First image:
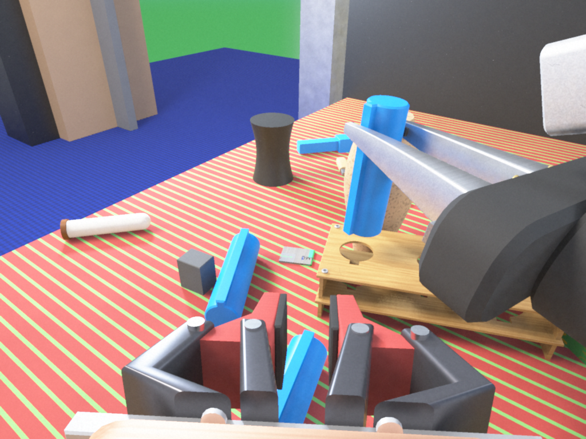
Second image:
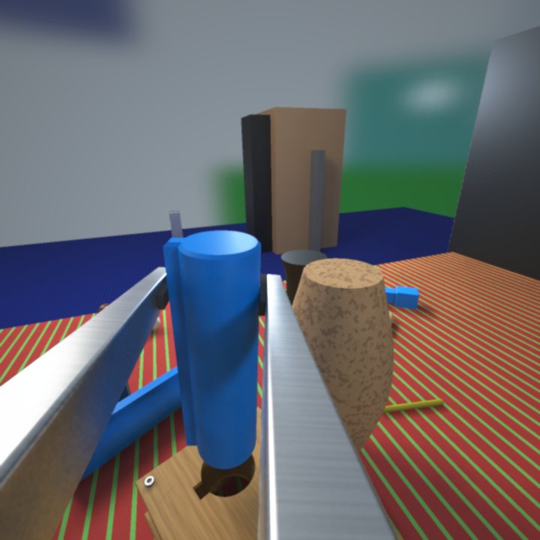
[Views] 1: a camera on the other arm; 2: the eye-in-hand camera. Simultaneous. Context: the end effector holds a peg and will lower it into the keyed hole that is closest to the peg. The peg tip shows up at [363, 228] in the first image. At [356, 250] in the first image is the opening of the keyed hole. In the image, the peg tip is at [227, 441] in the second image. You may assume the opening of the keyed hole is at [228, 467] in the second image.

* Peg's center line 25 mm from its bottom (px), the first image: [368, 200]
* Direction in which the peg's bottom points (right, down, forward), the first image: [-0.08, 0.85, 0.53]
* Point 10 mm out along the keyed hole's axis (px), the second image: [226, 454]
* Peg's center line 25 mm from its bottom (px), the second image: [225, 403]
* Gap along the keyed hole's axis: 23.5 mm
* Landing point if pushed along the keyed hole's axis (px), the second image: [230, 473]
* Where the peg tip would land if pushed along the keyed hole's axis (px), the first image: [360, 252]
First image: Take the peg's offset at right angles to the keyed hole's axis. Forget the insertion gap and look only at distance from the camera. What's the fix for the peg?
Move it away from the camera.
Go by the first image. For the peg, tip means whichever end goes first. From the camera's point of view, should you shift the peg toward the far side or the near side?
The far side
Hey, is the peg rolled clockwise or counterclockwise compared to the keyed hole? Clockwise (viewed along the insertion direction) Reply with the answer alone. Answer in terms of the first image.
Clockwise
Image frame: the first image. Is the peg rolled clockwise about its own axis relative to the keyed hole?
Yes
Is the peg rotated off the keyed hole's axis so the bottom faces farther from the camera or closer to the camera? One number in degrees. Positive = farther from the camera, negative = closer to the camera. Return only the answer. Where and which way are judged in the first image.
-1
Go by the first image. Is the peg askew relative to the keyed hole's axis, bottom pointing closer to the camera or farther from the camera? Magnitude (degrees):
1° closer
